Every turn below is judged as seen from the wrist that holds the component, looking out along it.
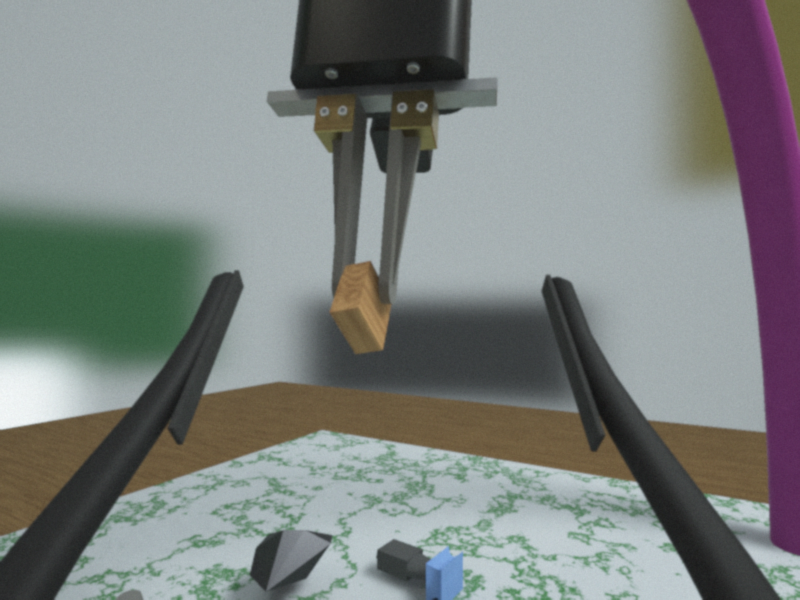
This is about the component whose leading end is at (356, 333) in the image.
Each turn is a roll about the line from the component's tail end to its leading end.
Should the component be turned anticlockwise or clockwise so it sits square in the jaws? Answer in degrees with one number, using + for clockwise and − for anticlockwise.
-13
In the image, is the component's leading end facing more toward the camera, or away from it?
toward
